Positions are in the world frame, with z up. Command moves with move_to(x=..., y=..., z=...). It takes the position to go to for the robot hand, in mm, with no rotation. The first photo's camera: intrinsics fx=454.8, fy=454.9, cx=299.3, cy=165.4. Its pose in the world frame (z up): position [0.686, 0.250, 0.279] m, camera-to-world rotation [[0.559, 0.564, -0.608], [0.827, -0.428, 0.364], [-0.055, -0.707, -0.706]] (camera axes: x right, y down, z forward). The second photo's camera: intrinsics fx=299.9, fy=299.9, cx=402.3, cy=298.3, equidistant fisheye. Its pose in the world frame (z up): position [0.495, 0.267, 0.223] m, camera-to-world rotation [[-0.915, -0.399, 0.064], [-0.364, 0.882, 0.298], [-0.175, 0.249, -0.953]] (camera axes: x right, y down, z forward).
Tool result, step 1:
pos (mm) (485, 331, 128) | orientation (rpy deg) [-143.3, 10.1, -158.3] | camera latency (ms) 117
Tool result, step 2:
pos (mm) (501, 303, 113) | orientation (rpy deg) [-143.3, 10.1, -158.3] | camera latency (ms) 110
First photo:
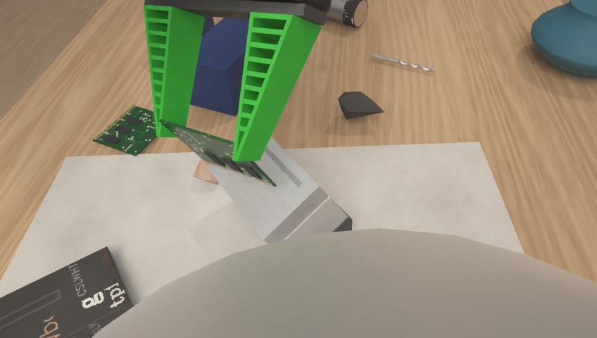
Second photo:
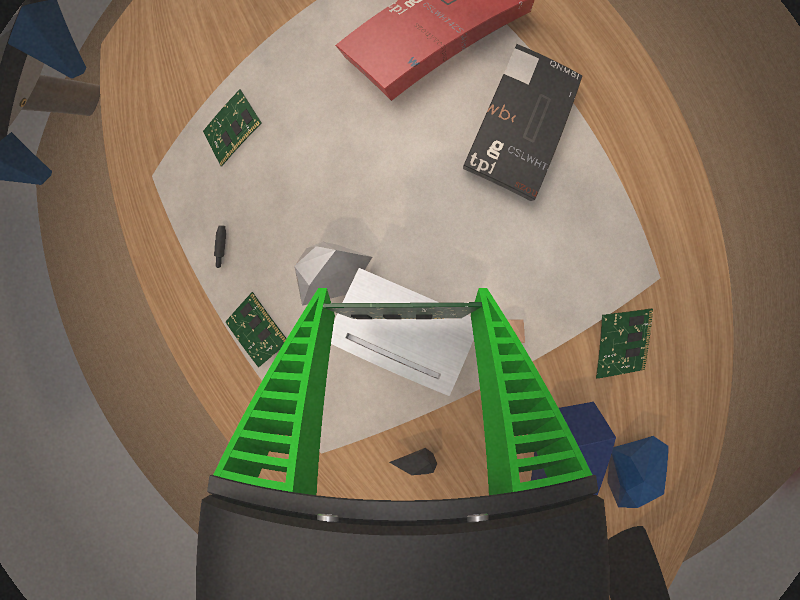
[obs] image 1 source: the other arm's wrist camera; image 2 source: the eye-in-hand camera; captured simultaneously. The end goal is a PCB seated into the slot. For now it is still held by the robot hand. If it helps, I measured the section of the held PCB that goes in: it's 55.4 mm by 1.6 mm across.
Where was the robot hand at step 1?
(485, 331, 128)

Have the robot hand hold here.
move_to(x=501, y=303, z=113)

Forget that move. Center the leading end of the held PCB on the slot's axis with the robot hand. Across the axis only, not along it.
move_to(x=500, y=322, z=122)
